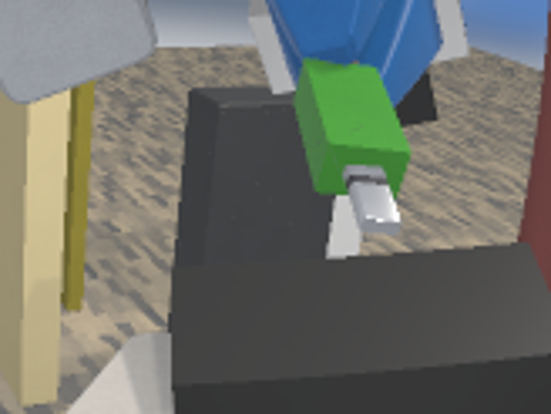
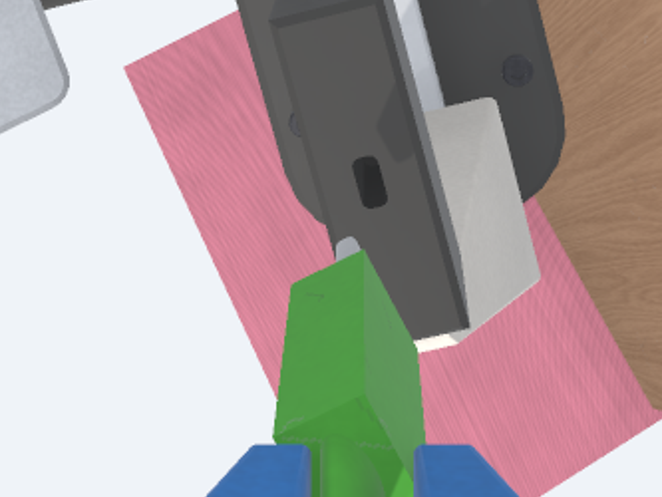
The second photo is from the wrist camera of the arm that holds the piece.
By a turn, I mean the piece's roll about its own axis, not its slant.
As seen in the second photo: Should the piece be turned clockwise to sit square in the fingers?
Yes

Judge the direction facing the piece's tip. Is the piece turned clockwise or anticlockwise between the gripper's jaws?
Clockwise

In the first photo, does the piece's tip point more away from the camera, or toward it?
Toward

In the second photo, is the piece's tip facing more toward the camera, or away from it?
Away

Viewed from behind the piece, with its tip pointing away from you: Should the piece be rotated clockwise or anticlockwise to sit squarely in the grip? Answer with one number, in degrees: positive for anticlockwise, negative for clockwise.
-27
